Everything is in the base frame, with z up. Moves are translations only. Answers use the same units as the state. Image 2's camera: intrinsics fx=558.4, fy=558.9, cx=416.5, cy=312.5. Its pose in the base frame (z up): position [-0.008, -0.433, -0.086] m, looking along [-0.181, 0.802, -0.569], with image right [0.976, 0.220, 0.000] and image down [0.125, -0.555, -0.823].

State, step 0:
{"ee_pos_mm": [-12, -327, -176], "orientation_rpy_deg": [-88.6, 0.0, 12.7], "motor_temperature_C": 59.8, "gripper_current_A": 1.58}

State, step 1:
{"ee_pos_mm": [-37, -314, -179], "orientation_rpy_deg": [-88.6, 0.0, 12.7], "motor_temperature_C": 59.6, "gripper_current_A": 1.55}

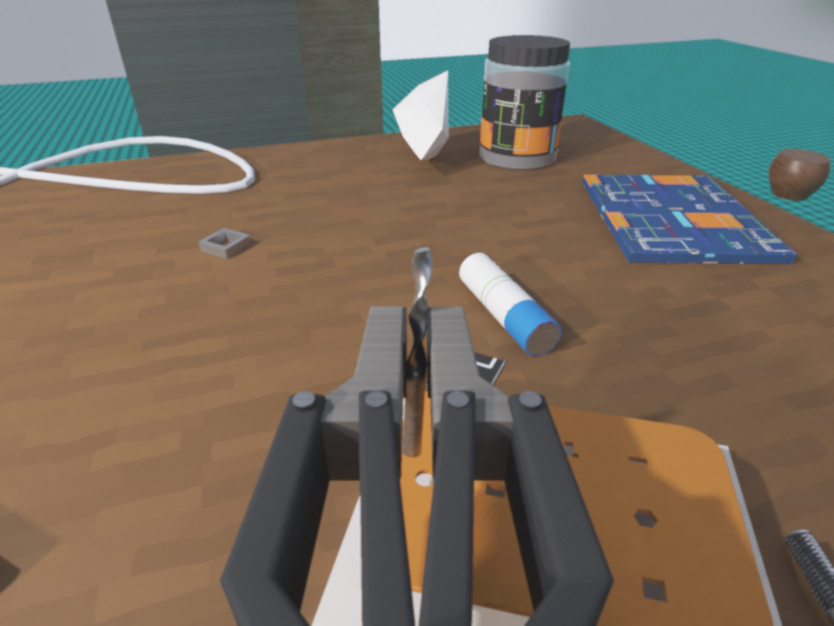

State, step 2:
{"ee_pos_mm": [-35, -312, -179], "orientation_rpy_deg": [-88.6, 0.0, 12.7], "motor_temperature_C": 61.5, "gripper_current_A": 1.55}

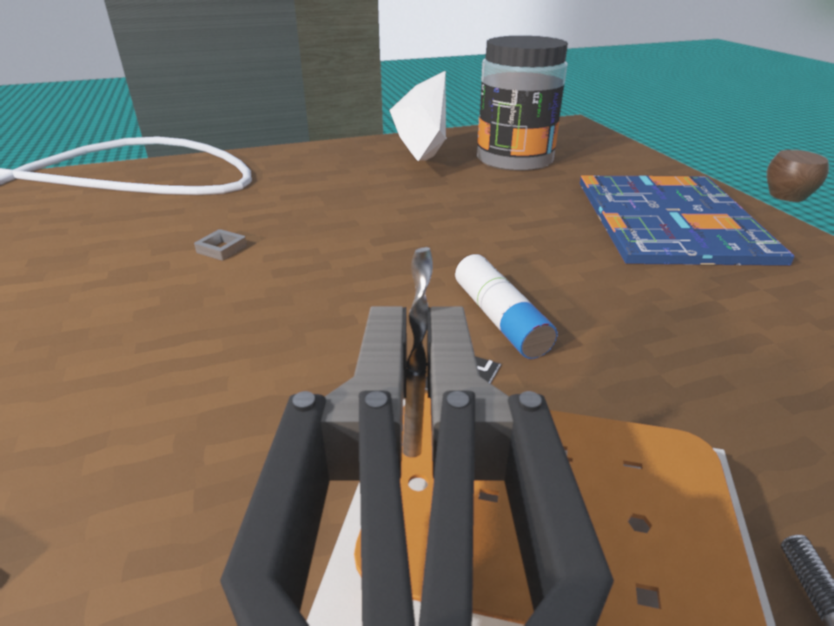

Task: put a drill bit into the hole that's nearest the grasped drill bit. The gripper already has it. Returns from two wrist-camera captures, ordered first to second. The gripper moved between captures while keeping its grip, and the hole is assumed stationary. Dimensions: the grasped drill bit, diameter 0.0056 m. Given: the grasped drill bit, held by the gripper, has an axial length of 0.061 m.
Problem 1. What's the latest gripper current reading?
1.55 A
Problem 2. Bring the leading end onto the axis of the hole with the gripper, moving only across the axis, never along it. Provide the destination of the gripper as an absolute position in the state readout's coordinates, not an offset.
[-32, -315, -179]
